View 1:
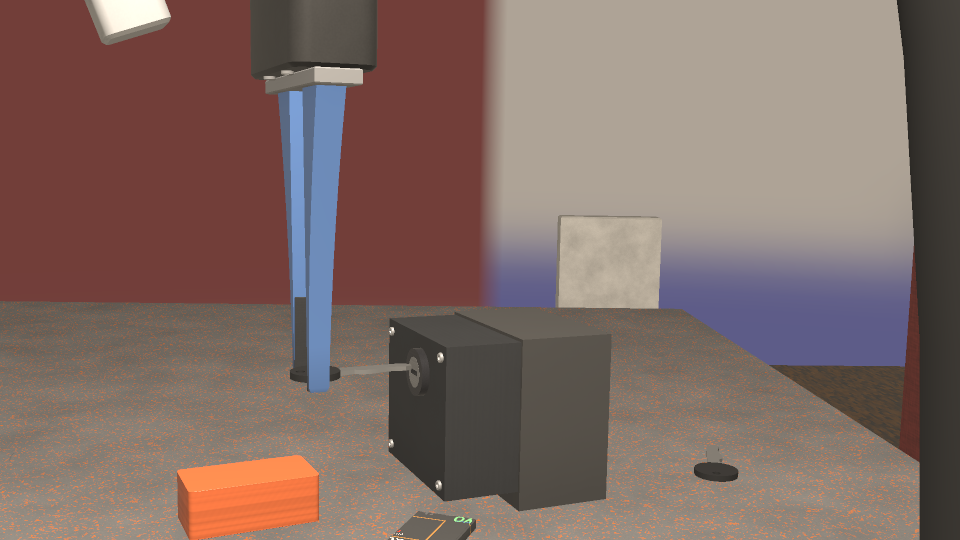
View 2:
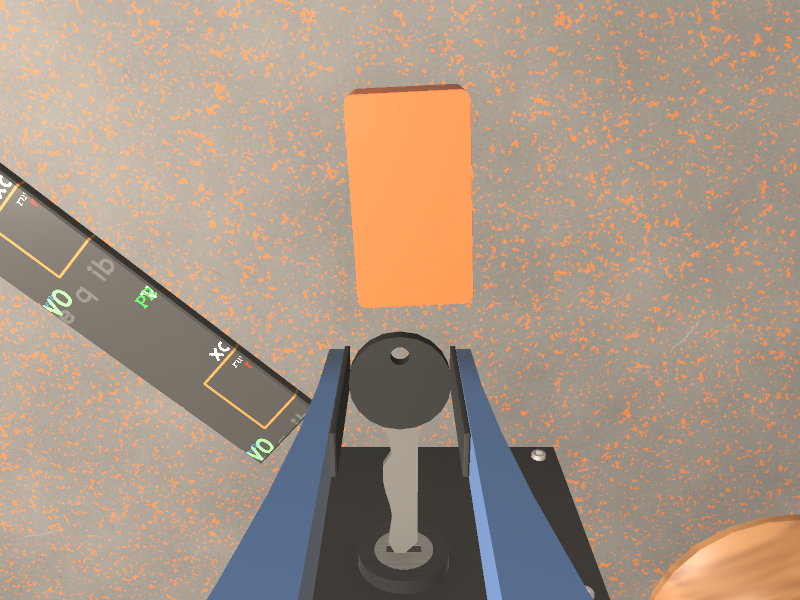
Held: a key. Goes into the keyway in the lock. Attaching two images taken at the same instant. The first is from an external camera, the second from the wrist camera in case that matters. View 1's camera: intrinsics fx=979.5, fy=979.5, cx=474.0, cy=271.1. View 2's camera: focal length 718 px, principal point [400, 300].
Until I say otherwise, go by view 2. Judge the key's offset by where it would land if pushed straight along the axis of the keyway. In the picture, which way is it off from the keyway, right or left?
left
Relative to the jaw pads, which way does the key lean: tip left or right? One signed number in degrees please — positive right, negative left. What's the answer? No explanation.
0.0
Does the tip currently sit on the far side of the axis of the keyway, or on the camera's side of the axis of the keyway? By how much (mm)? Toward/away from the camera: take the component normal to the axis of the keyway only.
2.8 mm to the camera's side
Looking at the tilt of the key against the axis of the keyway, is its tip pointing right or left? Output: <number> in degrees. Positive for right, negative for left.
0.0
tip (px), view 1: [410, 366]
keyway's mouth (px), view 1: [413, 372]
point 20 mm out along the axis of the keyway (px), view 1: [371, 375]
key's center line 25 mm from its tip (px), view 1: [356, 370]
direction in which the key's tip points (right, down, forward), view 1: [0.92, -0.03, 0.39]
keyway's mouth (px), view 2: [403, 548]
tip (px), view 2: [399, 550]
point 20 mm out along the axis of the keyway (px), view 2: [403, 476]
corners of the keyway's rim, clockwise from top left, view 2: [386, 545], [421, 545], [421, 552], [386, 552]
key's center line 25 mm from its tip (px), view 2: [399, 456]
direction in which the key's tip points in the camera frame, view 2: [0.00, 0.94, 0.35]
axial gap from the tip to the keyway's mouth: 2.0 mm
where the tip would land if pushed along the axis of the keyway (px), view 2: [399, 557]
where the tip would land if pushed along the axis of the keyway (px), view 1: [414, 366]
